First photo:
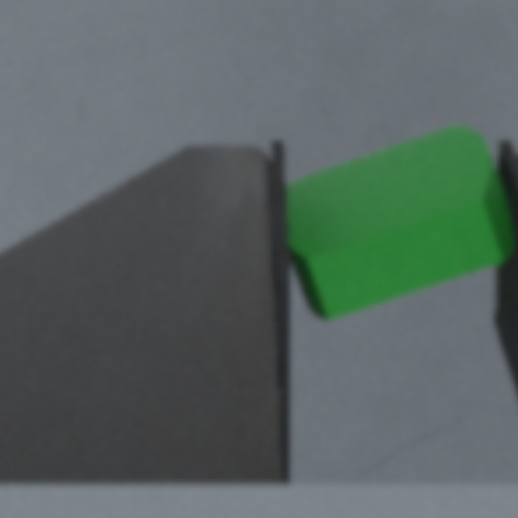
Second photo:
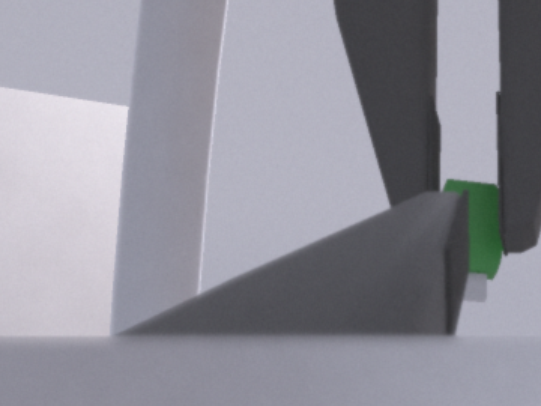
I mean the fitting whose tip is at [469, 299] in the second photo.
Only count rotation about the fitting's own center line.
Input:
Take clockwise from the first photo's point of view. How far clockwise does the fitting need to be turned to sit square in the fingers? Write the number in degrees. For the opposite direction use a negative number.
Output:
19
